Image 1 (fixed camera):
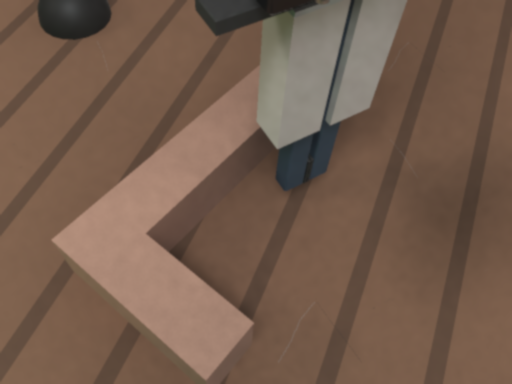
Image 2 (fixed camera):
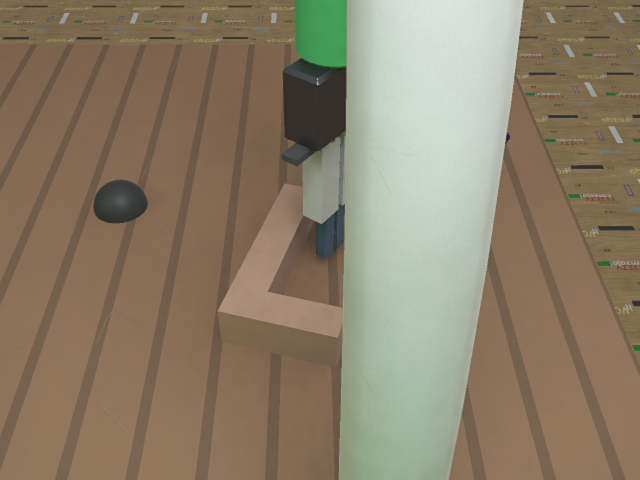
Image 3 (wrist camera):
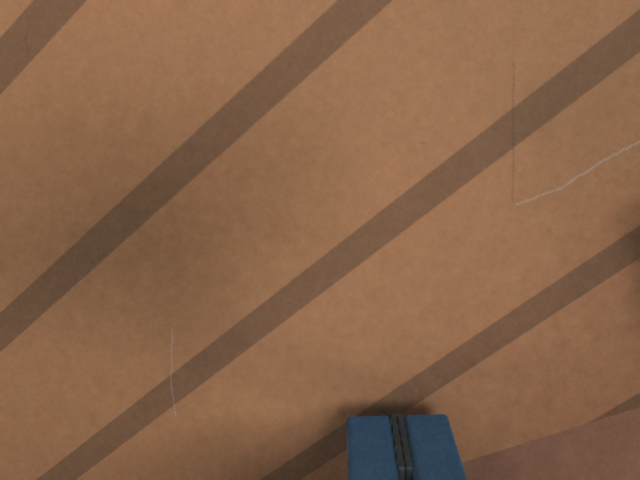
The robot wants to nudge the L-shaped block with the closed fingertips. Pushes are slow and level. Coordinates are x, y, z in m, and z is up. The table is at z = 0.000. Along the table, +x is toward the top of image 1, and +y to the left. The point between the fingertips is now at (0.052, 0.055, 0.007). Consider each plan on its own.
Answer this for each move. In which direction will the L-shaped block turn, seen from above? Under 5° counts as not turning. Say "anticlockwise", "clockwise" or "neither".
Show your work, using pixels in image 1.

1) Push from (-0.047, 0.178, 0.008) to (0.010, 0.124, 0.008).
Center of mass: (195, 203)
Path: (16, 365) to (161, 242)
The line of the push goes through the center of mass.
That leaves almost no lever to turn it.
Answer: neither

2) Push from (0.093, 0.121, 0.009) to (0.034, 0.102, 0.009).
Center of mass: (195, 203)
Path: (182, 111) to (210, 201)
Looking along the push, its line passes 0.008 m left of the center of mass.
Pushing on the left turns it clockwise.
Answer: clockwise
